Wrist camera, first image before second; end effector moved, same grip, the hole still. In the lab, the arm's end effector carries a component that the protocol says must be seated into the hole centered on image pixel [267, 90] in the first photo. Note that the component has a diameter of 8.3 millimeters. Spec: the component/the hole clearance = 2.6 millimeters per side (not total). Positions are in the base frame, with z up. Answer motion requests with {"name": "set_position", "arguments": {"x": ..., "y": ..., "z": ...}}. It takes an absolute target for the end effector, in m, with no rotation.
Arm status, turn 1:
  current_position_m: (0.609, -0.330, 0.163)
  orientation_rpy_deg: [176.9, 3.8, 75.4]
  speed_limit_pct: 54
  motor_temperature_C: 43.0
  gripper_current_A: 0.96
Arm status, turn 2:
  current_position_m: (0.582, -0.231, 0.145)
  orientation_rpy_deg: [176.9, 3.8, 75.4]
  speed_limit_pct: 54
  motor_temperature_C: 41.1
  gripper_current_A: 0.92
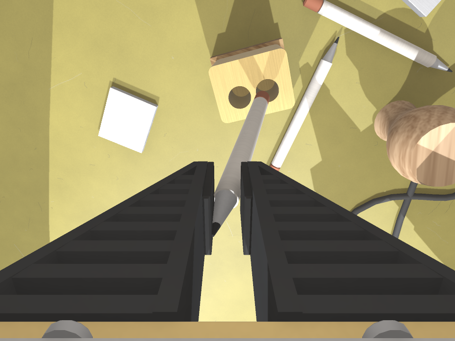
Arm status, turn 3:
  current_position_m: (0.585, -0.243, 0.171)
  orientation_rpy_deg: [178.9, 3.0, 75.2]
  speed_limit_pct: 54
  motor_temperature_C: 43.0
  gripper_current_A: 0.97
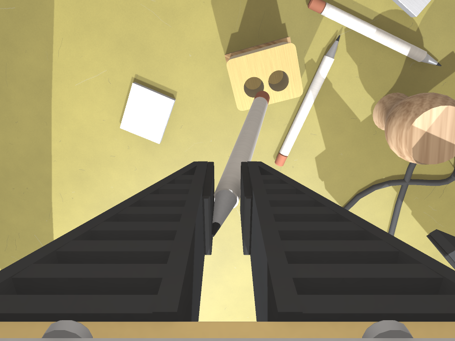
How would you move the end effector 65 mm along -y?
{"name": "set_position", "arguments": {"x": 0.585, "y": -0.308, "z": 0.171}}

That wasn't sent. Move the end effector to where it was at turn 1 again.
{"name": "set_position", "arguments": {"x": 0.609, "y": -0.330, "z": 0.163}}
